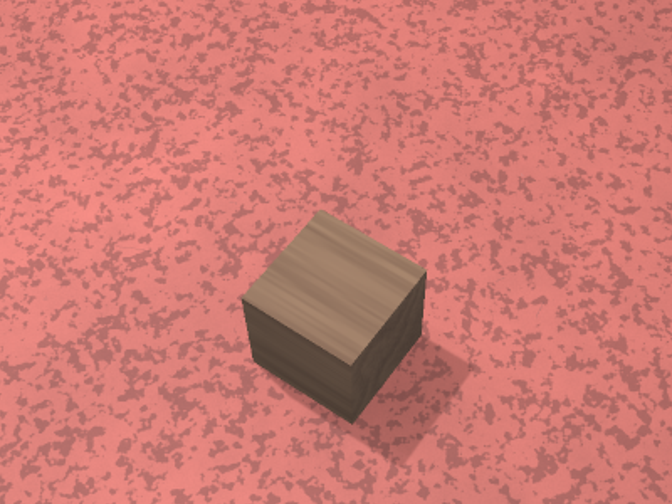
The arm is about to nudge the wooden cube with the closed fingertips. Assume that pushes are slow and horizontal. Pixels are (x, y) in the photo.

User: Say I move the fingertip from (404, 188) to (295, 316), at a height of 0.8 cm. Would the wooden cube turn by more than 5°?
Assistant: Yes
